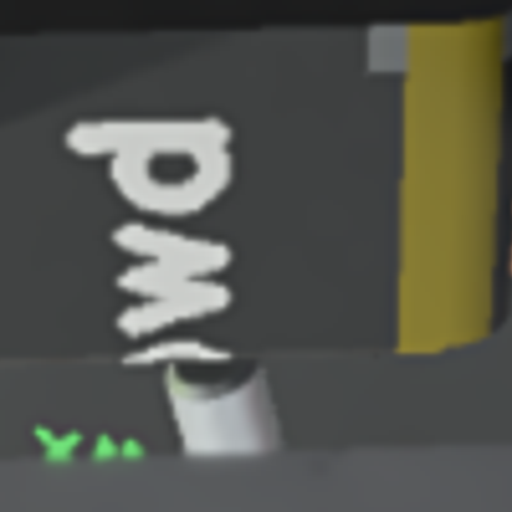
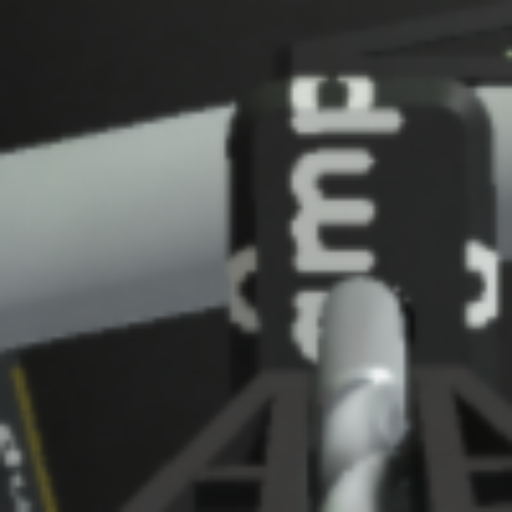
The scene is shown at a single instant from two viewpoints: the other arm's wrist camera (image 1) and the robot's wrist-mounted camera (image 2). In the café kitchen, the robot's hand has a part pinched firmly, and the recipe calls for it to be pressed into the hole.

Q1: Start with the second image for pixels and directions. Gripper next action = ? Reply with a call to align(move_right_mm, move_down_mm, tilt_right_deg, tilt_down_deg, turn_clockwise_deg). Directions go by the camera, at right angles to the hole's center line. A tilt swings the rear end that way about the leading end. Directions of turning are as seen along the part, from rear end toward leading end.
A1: align(1.1, 1.1, -2, -12, 0)
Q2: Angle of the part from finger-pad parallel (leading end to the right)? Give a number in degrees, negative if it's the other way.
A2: 0
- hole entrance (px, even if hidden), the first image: (226, 282)
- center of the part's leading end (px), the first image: (210, 362)
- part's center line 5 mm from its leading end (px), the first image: (227, 420)
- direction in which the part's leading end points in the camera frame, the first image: [-0.21, -0.87, -0.45]
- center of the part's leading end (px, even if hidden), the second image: (359, 315)
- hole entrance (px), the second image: (374, 325)
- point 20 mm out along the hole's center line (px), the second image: (371, 335)
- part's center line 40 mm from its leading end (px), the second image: (365, 472)
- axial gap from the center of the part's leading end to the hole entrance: 7 mm
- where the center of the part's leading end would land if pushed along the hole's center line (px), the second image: (361, 312)
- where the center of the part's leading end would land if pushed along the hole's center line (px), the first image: (208, 273)
